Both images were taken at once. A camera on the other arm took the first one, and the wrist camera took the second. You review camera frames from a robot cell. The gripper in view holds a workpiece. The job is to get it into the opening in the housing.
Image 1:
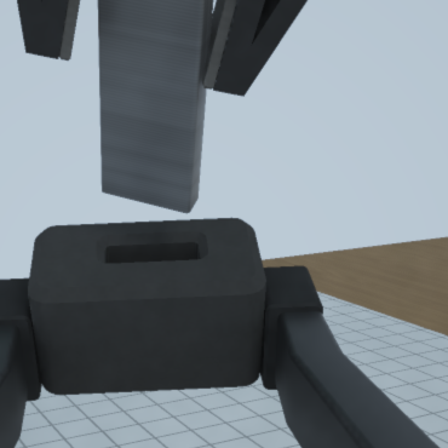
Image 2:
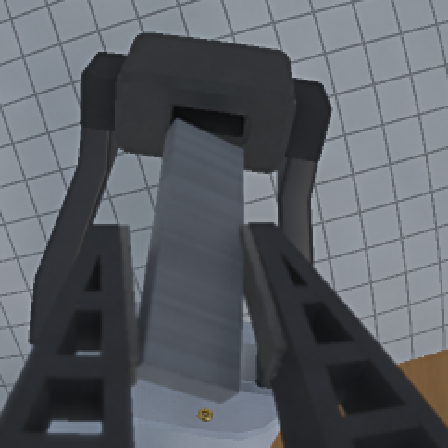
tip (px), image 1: (149, 194)
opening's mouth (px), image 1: (151, 246)
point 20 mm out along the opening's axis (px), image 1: (147, 144)
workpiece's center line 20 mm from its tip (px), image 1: (152, 88)
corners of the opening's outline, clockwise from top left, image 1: (104, 239), (198, 235), (200, 254), (104, 258)
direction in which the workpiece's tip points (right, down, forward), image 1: [-0.03, 0.73, 0.68]
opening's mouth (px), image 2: (207, 124)
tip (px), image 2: (204, 143)
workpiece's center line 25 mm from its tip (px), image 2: (198, 235)
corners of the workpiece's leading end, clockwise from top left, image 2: (176, 118), (244, 150), (231, 166), (164, 136)
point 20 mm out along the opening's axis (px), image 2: (199, 181)
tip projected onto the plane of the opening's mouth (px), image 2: (208, 118)
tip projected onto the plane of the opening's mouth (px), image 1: (151, 241)
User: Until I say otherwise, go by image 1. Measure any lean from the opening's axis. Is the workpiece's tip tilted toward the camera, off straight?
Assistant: No.
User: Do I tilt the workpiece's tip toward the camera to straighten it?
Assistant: Yes.
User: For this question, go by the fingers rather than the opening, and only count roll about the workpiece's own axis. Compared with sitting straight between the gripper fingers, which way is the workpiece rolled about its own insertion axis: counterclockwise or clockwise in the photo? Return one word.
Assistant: clockwise
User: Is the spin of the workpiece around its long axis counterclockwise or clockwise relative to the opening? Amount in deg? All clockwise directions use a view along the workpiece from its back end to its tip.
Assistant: 23° clockwise
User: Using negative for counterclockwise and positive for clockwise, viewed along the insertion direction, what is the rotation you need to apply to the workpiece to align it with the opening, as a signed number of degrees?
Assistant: -23°
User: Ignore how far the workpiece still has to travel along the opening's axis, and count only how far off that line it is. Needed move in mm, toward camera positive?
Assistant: 2 mm
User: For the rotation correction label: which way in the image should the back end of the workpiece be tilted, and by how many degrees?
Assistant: Left, 3°
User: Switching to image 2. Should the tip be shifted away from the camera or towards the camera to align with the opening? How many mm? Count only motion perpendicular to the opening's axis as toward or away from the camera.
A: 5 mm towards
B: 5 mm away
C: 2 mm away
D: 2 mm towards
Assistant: C
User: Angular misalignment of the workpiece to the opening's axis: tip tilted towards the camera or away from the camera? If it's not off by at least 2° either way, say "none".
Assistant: towards
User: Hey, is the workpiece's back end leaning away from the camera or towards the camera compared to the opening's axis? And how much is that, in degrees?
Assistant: 5° away
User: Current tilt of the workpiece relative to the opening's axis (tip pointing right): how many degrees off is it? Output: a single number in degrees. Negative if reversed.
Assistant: -3
